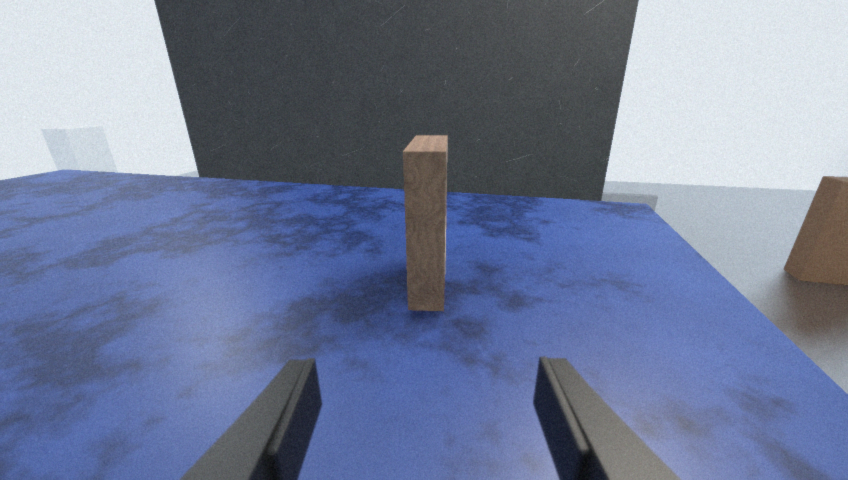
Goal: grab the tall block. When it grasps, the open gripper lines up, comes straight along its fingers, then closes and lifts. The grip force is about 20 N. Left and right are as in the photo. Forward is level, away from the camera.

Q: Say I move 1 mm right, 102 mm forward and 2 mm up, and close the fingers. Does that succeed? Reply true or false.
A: false

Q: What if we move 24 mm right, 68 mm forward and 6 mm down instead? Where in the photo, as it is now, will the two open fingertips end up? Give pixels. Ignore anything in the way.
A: (414, 278) and (544, 277)

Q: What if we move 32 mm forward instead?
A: (343, 314) and (509, 312)
